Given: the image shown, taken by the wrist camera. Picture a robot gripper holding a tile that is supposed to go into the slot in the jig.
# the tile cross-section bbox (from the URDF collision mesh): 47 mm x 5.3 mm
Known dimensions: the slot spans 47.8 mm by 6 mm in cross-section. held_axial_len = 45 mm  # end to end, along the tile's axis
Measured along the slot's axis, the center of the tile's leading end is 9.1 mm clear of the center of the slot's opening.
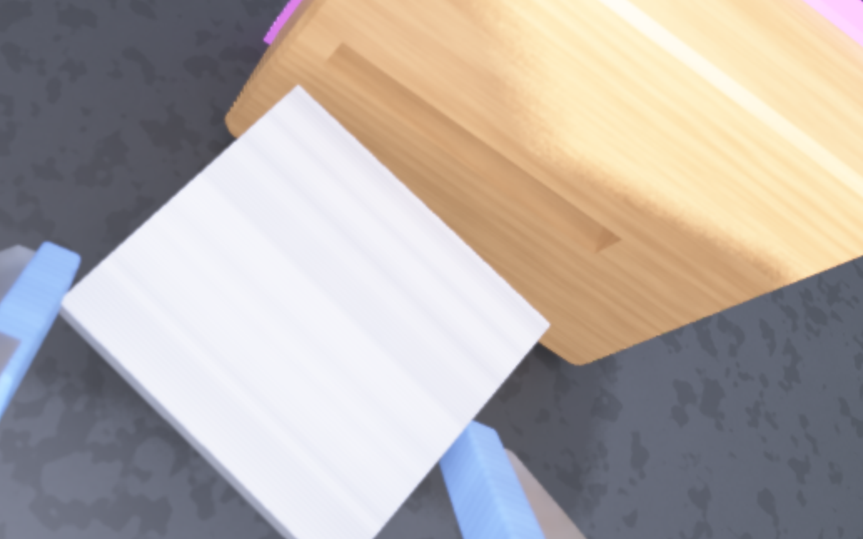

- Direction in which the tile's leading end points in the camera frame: [0.66, -0.65, 0.37]
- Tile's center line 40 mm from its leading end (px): [219, 414]
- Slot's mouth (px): [473, 152]
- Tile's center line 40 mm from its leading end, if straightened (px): [302, 459]
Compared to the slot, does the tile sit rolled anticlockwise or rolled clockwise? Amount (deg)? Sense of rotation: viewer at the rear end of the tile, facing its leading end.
Anticlockwise, 7°
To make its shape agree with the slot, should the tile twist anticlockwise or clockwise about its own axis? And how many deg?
Clockwise, 7°
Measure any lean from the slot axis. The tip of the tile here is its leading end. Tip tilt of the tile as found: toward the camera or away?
As found, the tip is tilted 5° toward the camera.
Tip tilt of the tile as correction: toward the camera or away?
As correction, the tip should be tilted 5° away from the camera.
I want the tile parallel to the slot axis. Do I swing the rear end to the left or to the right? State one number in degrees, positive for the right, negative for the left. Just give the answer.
+17
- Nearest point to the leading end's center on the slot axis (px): [452, 201]
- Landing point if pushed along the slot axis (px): [438, 162]
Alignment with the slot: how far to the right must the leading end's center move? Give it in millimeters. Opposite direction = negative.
+4
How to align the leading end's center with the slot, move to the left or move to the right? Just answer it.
Right
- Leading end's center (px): [416, 209]
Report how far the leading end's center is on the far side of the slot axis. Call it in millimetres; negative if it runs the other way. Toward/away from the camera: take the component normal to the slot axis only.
+5
